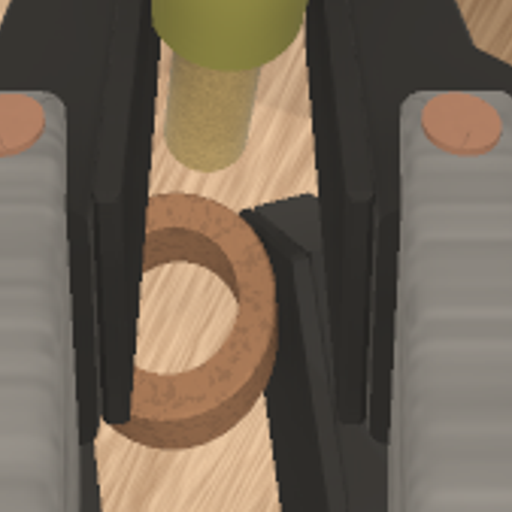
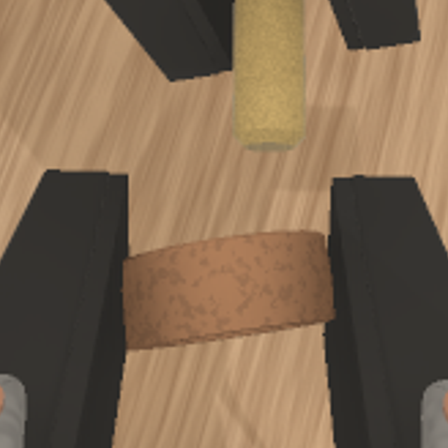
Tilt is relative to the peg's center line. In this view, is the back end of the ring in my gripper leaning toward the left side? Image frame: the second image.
No

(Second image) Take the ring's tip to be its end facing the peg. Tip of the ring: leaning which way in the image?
Left

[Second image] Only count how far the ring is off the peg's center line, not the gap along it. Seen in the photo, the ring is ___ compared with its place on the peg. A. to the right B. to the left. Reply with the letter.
B

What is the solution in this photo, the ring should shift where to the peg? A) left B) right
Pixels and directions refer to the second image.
B

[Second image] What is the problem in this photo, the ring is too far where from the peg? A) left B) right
A

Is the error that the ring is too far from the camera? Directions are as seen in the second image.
No

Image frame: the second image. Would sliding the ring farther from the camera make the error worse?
No

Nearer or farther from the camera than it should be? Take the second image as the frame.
nearer
